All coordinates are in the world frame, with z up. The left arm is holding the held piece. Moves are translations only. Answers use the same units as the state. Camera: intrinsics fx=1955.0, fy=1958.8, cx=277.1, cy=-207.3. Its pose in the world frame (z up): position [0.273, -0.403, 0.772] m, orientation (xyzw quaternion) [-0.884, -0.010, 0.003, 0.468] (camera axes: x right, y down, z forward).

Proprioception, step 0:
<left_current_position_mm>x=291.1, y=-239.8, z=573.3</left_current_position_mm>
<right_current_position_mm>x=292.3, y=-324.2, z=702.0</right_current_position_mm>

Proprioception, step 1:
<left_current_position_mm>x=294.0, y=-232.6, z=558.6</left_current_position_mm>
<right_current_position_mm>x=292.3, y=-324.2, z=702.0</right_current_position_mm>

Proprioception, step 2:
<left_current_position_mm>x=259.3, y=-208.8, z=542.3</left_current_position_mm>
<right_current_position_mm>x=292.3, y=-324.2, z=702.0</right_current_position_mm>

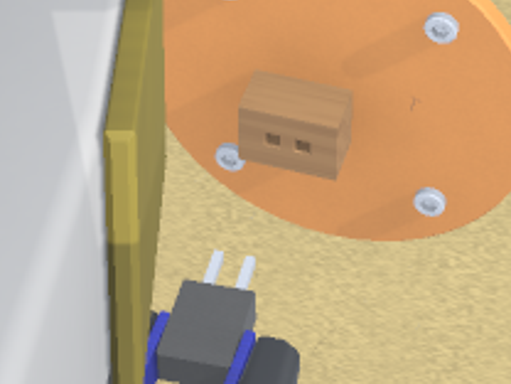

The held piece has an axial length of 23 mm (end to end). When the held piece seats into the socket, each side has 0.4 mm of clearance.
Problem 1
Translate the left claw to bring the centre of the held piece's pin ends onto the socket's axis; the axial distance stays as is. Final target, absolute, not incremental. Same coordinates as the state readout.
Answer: x=260.4, y=-209.1, z=544.4

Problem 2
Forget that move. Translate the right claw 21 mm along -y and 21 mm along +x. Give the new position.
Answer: x=313.3, y=-345.2, z=702.0

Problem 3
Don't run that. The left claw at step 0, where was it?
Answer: x=291.1, y=-239.8, z=573.3
